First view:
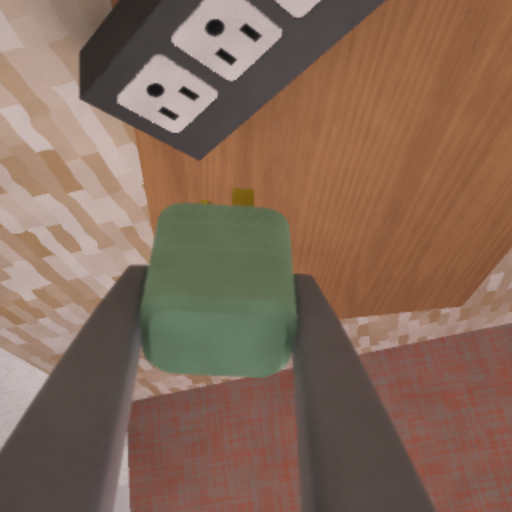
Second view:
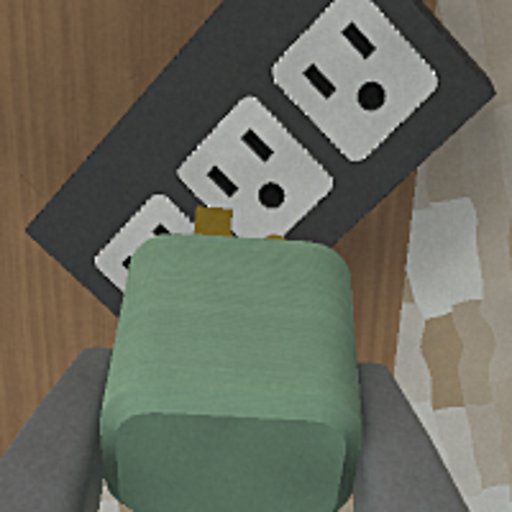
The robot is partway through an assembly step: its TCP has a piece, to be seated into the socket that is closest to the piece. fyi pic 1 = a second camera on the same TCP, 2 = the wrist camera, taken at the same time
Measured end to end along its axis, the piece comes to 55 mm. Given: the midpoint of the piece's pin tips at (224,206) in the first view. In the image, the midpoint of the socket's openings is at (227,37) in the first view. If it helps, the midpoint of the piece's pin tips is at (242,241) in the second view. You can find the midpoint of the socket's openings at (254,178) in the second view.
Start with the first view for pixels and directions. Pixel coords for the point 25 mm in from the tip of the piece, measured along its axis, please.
(221,261)

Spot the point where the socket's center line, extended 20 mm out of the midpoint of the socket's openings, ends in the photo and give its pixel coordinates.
(234,77)

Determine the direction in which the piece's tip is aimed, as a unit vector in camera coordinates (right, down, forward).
[0.00, -0.71, 0.71]

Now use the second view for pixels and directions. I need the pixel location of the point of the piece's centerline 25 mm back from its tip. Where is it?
(237,331)

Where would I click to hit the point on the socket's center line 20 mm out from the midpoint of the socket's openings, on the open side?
(240,198)

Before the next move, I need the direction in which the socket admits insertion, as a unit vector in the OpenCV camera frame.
[0.14, -0.45, 0.88]

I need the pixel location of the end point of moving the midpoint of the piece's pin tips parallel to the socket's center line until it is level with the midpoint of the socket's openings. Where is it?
(290,160)

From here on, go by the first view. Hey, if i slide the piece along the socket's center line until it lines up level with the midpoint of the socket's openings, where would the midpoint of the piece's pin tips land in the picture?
(202,50)

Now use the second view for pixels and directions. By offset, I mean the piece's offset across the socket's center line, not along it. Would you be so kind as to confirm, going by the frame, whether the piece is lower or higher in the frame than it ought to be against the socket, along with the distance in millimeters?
Higher, 4.7 mm

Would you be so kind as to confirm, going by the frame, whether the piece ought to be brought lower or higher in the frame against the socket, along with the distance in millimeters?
Lower, 4.7 mm

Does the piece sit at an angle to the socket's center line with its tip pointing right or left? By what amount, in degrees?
7° left

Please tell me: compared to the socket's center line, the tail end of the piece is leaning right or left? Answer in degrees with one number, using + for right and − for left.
7

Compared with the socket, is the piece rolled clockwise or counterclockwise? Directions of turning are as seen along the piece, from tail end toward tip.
counterclockwise

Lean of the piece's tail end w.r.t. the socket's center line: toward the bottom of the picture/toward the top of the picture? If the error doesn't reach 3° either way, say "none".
down

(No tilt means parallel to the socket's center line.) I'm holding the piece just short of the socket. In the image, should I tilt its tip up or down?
Down
